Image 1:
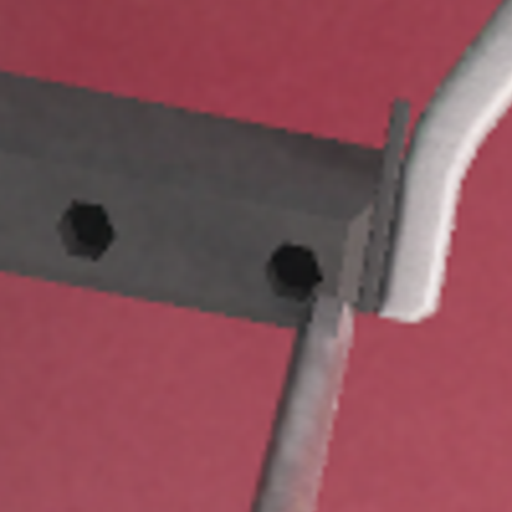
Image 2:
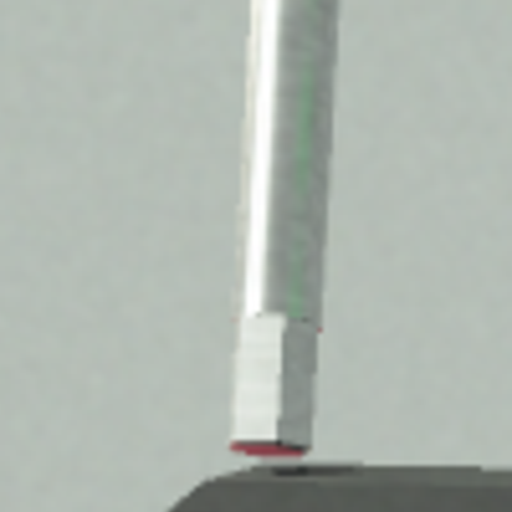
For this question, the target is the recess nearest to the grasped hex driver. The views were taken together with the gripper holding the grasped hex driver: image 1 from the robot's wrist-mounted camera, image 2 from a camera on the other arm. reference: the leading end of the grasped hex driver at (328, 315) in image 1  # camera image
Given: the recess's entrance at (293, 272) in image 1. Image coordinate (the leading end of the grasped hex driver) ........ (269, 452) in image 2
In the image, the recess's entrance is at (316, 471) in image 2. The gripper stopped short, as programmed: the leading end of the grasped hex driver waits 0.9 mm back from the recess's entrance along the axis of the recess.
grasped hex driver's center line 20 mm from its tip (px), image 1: (307, 403)
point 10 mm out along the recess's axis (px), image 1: (285, 288)
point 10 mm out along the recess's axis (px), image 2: (309, 335)
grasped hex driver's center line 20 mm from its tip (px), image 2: (284, 199)
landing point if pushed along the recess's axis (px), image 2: (270, 464)
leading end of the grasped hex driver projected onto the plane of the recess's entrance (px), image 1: (328, 314)
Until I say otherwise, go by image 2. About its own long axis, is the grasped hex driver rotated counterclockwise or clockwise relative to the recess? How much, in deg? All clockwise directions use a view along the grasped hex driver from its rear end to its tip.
2 degrees clockwise
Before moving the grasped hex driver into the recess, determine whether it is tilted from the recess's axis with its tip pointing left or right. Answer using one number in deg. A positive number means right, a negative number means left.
-6
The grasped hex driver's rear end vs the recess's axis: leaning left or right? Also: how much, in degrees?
6 degrees right
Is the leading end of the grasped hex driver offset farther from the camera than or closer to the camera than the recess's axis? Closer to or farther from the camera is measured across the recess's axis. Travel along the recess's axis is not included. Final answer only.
farther
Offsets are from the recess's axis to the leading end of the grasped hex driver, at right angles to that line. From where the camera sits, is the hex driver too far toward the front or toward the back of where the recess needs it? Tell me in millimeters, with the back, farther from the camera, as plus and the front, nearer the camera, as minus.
+5.4 mm
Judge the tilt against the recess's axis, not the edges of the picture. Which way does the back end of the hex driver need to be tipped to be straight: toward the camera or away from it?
The back end needs to be tipped toward the camera.
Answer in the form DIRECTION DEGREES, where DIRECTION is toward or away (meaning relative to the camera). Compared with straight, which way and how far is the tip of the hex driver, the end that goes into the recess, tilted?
toward 16
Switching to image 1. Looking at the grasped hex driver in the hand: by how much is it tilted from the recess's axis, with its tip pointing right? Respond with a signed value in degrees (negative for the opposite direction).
3
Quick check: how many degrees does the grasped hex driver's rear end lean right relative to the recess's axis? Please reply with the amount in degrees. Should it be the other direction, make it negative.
-3
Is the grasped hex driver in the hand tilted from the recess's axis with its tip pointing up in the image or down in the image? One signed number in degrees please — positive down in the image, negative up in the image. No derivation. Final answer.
-17
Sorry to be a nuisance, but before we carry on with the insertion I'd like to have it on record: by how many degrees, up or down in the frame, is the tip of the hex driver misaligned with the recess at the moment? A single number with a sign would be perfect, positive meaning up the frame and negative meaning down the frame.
+17°
